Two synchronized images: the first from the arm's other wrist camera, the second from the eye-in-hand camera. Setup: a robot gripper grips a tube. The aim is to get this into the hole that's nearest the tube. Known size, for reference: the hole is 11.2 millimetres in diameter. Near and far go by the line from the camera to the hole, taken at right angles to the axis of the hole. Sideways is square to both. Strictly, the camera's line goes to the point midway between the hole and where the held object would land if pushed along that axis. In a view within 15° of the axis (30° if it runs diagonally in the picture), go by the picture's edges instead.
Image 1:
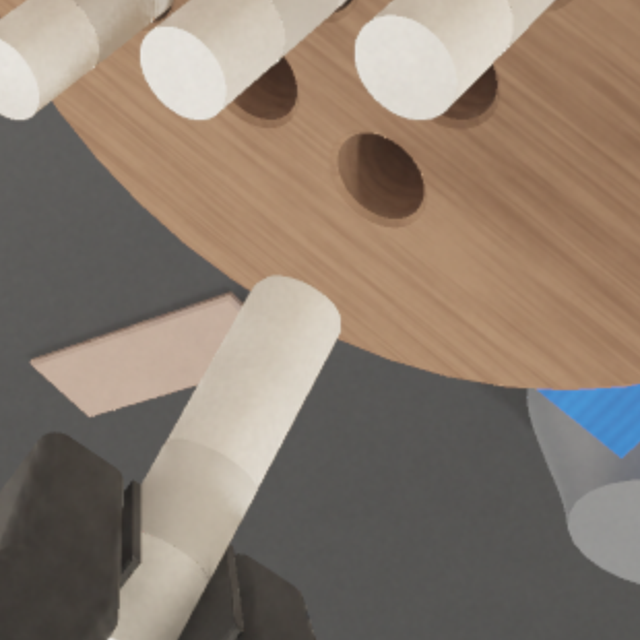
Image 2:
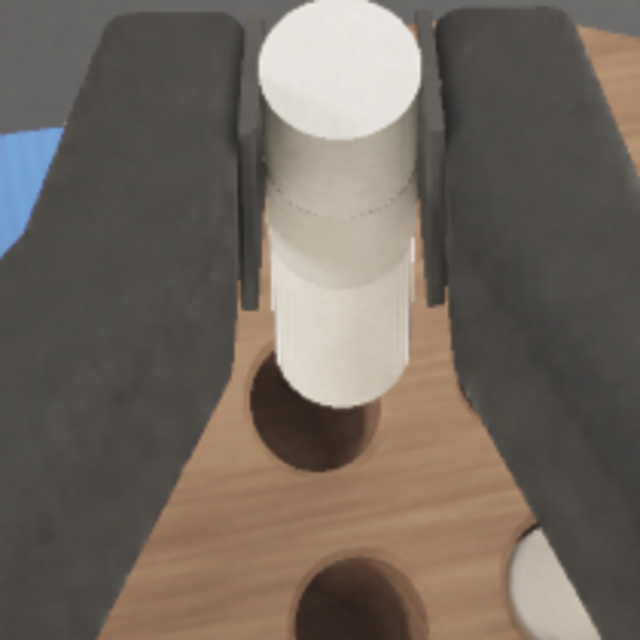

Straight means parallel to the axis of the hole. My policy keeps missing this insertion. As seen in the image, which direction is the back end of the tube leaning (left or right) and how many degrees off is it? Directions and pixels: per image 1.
Right, 14 degrees
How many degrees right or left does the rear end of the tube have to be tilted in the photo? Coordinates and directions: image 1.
14° left.
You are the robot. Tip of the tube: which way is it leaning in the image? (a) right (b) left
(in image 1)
b
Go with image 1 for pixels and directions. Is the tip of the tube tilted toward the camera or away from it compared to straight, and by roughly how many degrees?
Toward the camera, 12°
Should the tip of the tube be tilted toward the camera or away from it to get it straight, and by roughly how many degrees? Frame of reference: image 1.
Away from the camera, 12°
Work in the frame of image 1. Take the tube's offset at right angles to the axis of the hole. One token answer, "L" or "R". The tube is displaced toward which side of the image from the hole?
R
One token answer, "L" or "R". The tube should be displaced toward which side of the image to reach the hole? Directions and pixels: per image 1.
L
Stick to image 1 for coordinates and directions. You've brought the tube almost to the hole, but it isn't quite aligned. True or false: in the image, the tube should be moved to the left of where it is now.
True
